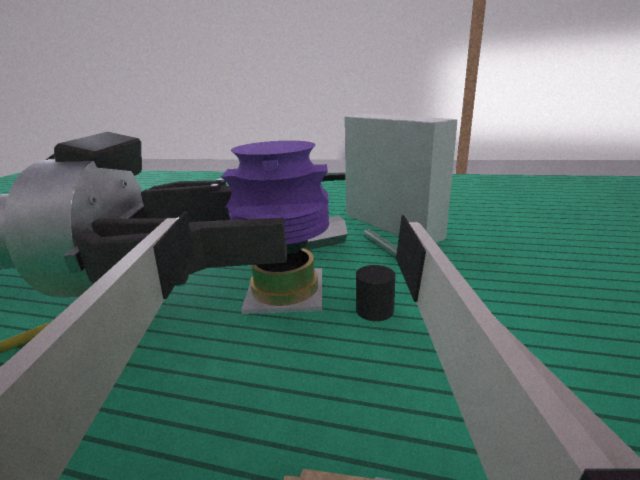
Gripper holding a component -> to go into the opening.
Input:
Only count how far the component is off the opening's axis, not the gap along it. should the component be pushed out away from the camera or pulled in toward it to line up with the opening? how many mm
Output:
pushed out away from the camera, 2.3 mm
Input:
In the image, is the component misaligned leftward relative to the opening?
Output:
No
